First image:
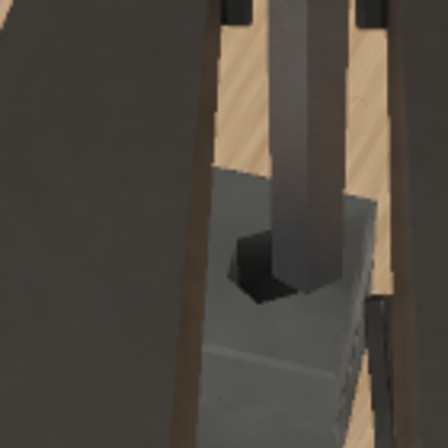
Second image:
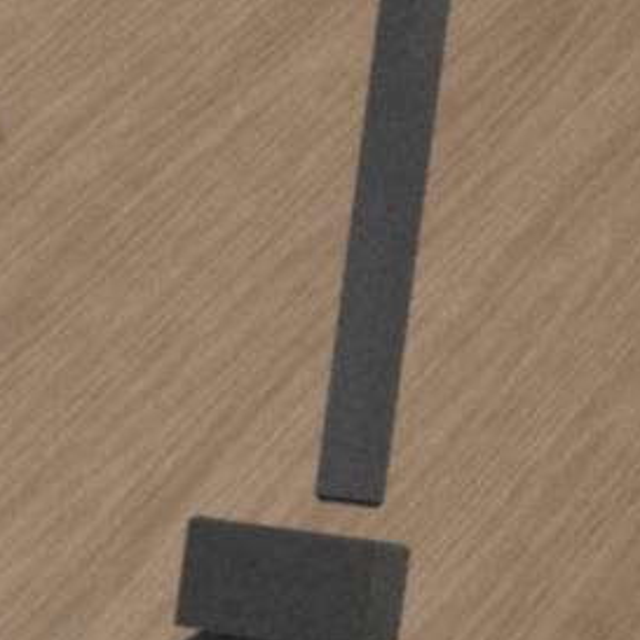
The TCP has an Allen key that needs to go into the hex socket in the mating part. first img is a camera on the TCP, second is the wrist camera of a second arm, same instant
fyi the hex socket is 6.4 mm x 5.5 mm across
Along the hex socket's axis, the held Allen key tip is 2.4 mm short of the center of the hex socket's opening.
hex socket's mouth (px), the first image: (267, 265)
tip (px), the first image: (307, 260)
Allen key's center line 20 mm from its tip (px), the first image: (308, 116)
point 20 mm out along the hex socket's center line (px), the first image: (267, 127)
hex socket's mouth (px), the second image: (305, 530)
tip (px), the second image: (348, 504)
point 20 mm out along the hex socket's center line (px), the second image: (342, 265)
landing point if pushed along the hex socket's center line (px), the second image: (343, 536)
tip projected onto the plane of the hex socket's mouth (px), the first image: (307, 275)
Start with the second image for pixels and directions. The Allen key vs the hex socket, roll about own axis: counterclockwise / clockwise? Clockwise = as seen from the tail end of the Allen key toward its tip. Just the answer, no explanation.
counterclockwise
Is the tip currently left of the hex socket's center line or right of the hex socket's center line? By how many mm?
2.9 mm right
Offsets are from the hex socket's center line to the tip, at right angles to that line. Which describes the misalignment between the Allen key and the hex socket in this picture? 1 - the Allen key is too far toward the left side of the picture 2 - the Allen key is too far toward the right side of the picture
2
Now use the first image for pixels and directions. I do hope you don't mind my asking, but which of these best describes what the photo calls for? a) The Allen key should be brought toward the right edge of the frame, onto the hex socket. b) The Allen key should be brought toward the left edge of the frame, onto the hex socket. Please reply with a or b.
b
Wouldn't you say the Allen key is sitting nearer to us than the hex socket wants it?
Yes
